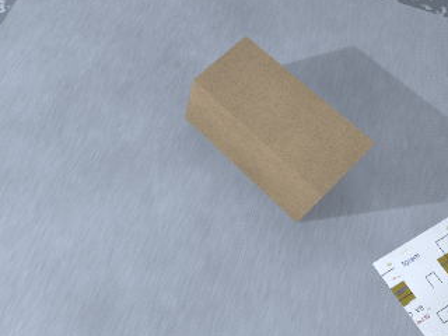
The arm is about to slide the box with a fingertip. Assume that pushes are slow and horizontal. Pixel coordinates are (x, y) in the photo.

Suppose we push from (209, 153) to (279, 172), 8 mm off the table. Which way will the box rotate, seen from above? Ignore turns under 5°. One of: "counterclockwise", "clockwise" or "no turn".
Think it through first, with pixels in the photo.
In the photo, it goes mostly right.
The center of mass is at (271, 129). Projected to the push's height, it's at (264, 141).
The push's line passes below the center of mass.
Pushing right, below the center of mass, turns it counterclockwise.
Answer: counterclockwise
